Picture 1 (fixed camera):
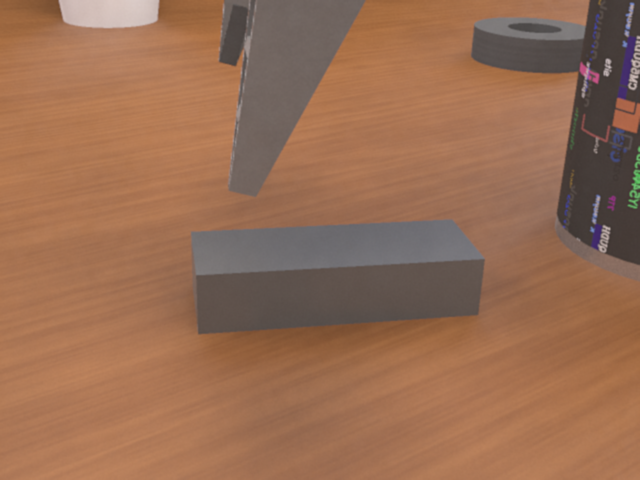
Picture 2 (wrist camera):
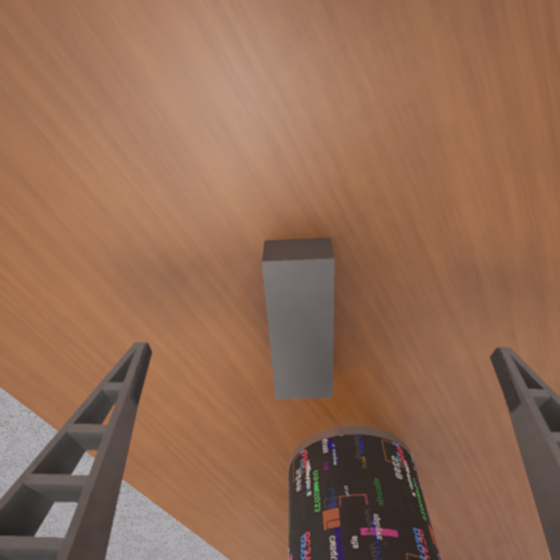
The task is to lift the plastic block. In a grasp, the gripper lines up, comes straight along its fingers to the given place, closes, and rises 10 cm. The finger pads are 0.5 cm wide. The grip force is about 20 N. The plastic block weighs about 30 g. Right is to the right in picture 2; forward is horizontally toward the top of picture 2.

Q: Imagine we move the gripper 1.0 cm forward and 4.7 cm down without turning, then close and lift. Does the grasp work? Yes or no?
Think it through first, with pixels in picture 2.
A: Open fingertips: (180, 243) and (448, 246)
Their height above the table: 0.5 cm
Way in: clear.
The fingers overlap it by 1.3 cm from their tips.
Width at the pads: 2.6 cm
Once gripped, the pads press on it head-on.
Weight: about 30 g
Center of mass: (301, 324)
The pads can hold that.
Answer: Yes

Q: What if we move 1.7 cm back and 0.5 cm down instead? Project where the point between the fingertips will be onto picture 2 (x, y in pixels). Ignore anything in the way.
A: (316, 376)
